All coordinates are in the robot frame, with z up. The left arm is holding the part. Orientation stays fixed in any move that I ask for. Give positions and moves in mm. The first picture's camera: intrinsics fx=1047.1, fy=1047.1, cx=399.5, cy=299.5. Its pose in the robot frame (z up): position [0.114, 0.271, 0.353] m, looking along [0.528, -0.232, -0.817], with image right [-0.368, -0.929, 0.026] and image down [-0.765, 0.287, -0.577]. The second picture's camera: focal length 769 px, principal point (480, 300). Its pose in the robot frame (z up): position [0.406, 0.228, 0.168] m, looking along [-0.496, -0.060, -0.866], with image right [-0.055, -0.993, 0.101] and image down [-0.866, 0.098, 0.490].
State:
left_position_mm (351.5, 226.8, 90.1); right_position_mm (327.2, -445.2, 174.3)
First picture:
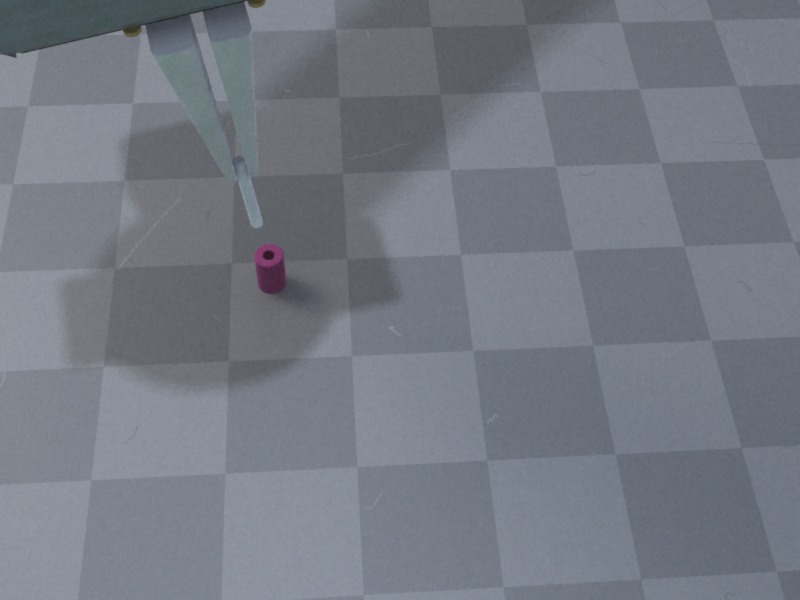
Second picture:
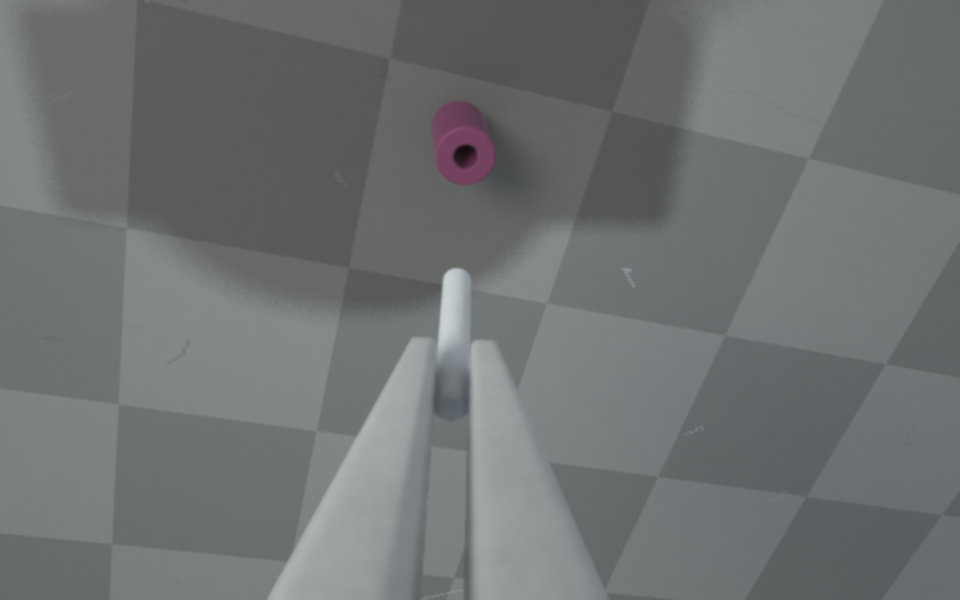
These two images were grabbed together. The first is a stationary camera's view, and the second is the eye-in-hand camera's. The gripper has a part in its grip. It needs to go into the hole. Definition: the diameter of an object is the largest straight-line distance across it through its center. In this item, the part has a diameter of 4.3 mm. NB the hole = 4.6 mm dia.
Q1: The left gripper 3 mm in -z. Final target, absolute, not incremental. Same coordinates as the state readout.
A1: (351.5, 226.8, 87.1)

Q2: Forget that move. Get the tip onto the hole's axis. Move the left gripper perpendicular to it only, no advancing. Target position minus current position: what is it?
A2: (8.9, -4.6, 0.0)
